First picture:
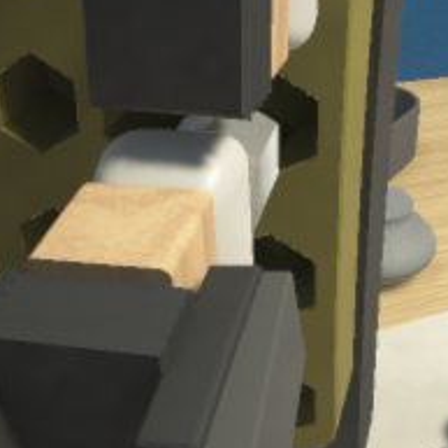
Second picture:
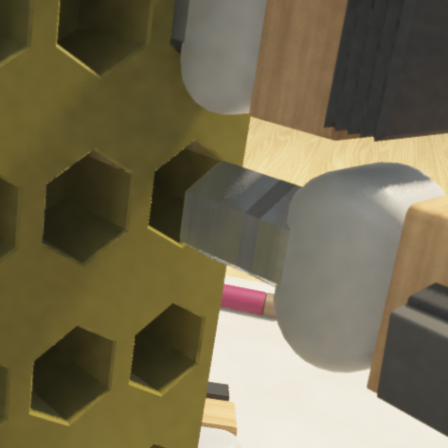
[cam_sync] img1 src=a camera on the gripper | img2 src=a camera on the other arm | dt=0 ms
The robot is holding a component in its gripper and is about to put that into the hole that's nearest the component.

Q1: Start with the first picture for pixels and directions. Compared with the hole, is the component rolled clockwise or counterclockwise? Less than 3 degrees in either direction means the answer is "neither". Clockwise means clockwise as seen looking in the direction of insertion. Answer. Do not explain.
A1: neither

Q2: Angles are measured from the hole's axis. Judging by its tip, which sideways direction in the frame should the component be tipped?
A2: Right

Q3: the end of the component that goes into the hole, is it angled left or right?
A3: left

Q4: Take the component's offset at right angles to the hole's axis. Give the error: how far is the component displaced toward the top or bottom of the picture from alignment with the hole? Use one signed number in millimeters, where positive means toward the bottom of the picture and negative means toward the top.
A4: -1.2 mm

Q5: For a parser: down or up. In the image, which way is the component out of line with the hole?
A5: up

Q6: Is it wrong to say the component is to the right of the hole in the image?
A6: Yes

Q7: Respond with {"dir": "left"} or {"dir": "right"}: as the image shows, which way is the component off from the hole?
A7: {"dir": "left"}
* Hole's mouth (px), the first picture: [267, 124]
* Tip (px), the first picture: [232, 143]
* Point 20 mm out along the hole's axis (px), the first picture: [239, 166]
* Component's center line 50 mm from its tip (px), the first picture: [156, 285]
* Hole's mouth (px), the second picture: [189, 194]
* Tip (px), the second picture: [212, 208]
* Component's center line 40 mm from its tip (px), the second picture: [371, 271]
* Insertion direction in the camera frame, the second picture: [-0.55, -0.33, 0.77]
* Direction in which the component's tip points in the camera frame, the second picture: [-0.60, -0.32, 0.73]
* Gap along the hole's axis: 11.9 mm
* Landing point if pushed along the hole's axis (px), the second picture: [176, 193]
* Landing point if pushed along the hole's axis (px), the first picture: [249, 120]
